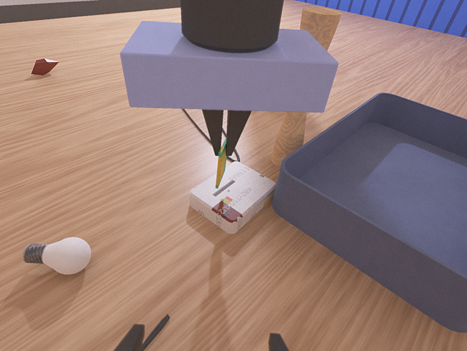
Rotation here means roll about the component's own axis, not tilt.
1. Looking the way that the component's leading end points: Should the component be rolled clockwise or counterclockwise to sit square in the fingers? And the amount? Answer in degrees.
16° counterclockwise
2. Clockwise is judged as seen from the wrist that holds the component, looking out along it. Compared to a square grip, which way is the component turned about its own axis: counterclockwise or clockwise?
clockwise
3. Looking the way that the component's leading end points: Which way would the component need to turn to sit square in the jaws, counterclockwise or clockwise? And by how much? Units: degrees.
16° counterclockwise
